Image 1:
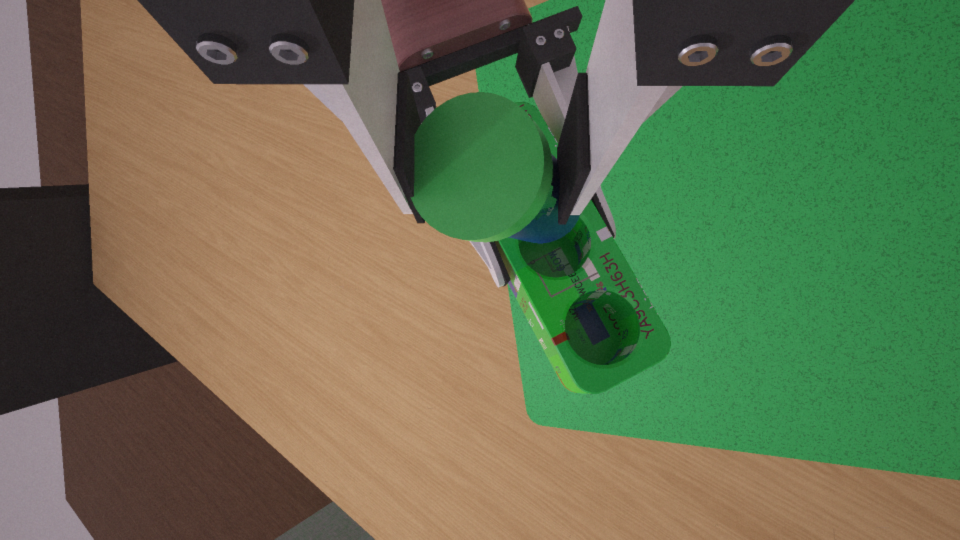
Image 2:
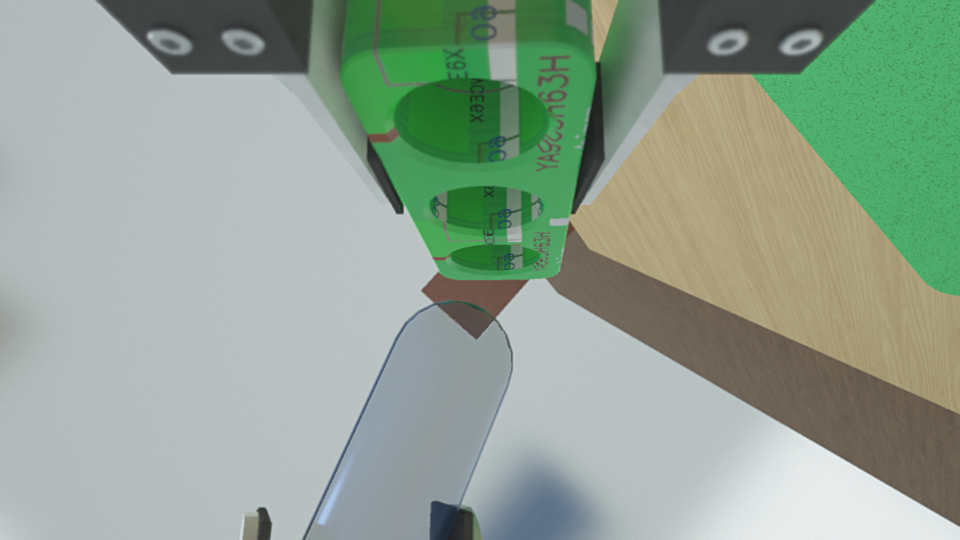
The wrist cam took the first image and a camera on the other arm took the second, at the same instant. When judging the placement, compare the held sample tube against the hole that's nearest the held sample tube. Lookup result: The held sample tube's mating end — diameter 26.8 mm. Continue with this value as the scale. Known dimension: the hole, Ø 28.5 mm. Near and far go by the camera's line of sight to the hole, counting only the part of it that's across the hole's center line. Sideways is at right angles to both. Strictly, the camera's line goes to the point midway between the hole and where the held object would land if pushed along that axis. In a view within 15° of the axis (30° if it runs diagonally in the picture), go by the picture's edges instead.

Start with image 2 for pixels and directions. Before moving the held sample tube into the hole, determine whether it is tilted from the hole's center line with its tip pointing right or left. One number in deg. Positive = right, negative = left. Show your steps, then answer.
Tip at (475, 306)
30 mm back along its center line: (419, 436)
If it were straight, that would be at (473, 448)
The difference has a component of 54.7 px left
At about 4.79 px/mm, that's 54.7 / 4.79 = 11.4 mm
Its rear end leans asin(11.4 / 30) = 22° that way, so its tip points right
Answer: +22
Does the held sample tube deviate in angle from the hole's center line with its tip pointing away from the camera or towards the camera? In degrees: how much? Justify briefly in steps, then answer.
If it were straight, the held sample tube would be seen about 77° from end-on
It's seen about 81° from end-on
Its rear end leans 81 - 77 = 4° away from the camera, so its tip points towards the camera
Answer: 4° towards
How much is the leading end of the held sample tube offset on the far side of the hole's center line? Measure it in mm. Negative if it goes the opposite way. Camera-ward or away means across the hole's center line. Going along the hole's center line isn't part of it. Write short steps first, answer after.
Image 2: tip at (475, 306), hole at (486, 213)
Image 1: tip at (550, 206), hole at (555, 240)
Let g be the gap along the axis, d the offset away from image 2's camera, and s the offset to the right in image 2
s ≈ -2.3 mm
In image 2 it looks 20.7 mm out along the axis: 0.92 g + 0.4 d = 20.7
In image 1 it looks 10.1 mm out along the axis: 0.29 g - 0.66 d + 0.7 s = 10.1
Solving: g = 25.4 mm, d = -6.6 mm
Answer: -6.6
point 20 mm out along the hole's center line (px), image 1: (561, 225)
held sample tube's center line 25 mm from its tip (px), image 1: (531, 197)
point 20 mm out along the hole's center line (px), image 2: (485, 291)
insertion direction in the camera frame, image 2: [0.01, -0.96, 0.30]
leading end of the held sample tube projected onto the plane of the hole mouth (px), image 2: (477, 202)
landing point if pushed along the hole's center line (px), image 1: (543, 227)
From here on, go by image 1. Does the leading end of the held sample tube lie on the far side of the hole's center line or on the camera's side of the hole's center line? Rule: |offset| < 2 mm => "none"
far side
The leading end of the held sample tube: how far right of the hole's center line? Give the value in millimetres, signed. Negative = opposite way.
-6.2
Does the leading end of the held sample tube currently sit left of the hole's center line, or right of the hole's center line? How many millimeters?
6.2 mm left
